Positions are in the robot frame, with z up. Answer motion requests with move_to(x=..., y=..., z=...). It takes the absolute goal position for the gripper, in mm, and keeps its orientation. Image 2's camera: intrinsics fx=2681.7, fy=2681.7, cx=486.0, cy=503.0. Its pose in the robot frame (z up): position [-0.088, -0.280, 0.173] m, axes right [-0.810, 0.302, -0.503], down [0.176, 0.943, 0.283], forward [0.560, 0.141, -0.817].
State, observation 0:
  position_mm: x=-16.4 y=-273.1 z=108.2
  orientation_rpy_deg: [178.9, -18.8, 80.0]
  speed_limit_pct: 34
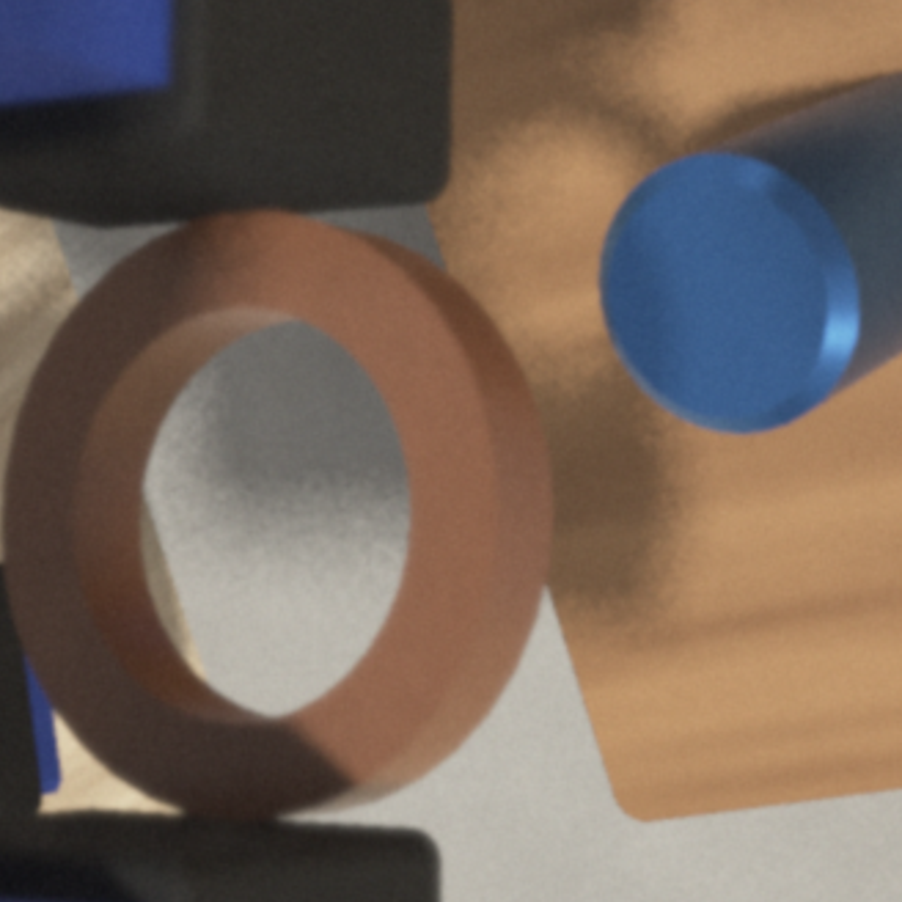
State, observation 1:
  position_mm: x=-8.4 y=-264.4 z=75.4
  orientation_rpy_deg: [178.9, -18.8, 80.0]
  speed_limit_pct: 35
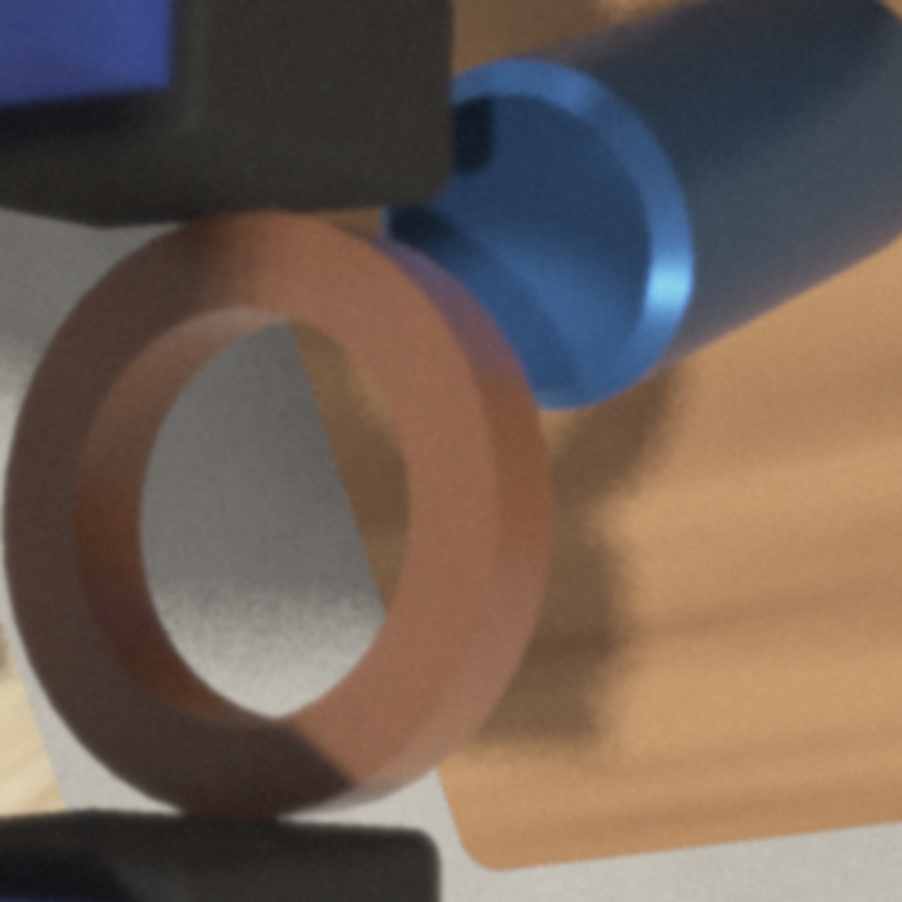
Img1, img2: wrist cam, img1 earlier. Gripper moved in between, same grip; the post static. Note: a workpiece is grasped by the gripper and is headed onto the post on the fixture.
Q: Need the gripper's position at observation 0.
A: x=-16.4 y=-273.1 z=108.2

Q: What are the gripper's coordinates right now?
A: x=-8.4 y=-264.4 z=75.4

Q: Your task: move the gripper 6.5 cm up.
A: move_to(x=-8.4, y=-264.4, z=140.4)

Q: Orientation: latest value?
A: [178.9, -18.8, 80.0]
